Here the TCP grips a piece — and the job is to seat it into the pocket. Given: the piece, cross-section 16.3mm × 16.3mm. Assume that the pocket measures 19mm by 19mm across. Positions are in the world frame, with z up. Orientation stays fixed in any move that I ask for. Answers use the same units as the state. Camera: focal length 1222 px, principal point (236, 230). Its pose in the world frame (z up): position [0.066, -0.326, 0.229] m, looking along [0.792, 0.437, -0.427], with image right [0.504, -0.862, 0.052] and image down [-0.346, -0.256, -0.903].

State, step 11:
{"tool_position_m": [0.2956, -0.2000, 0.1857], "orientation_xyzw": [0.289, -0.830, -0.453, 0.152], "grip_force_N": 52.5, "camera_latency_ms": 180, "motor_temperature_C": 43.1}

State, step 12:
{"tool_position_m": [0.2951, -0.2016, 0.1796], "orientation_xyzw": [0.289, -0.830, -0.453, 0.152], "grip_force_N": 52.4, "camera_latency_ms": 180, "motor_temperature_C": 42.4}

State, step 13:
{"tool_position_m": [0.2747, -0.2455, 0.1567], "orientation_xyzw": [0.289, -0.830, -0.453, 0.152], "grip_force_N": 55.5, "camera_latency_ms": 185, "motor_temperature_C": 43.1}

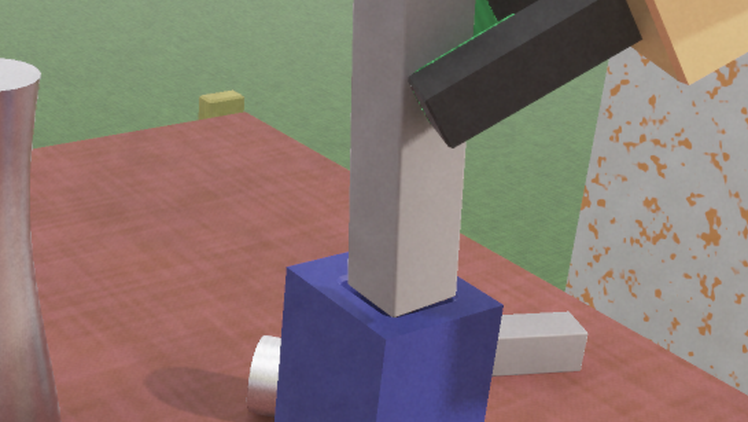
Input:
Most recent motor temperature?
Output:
43.1 C
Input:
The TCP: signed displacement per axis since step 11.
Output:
[-0.0209, -0.0455, -0.0290]
